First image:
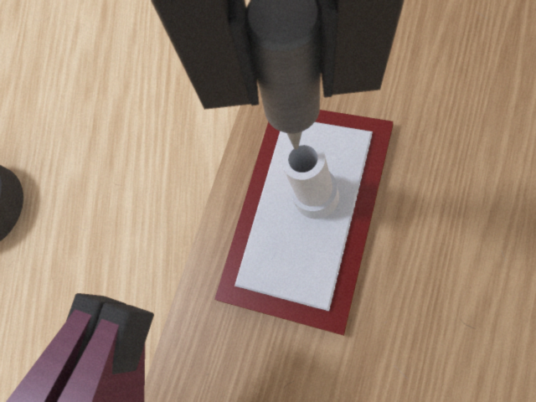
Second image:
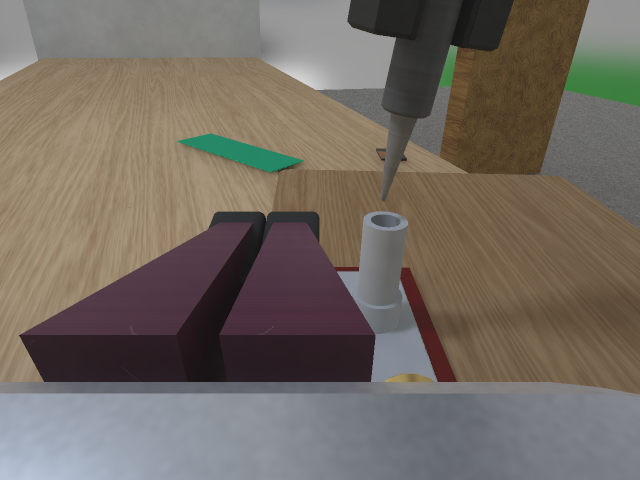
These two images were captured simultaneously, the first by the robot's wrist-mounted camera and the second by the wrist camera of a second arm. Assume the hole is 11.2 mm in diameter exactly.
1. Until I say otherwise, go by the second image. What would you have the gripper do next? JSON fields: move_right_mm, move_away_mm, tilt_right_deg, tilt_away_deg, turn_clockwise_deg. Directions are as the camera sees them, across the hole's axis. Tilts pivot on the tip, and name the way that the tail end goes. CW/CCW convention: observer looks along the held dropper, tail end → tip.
{"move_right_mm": 2.0, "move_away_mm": -0.6, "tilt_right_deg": -7, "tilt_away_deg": 0, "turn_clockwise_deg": 0}
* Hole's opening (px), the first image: x=302, y=158
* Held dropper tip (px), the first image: x=295, y=147
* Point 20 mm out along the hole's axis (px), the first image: x=294, y=136
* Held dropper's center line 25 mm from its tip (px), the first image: x=293, y=119
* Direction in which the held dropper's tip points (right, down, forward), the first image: [0.09, 0.25, 0.96]
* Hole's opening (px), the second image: x=385, y=220
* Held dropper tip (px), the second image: x=382, y=200
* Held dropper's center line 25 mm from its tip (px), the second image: x=399, y=134
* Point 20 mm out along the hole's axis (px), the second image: x=391, y=169
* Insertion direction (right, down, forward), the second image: [-0.03, 0.88, 0.48]
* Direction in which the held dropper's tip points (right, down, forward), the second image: [-0.16, 0.86, 0.49]
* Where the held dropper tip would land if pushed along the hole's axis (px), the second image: x=380, y=219
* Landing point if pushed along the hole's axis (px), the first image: x=299, y=155

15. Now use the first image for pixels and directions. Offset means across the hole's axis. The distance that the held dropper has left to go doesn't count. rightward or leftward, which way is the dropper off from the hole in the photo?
leftward

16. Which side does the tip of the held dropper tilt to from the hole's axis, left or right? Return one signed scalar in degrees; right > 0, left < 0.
-5
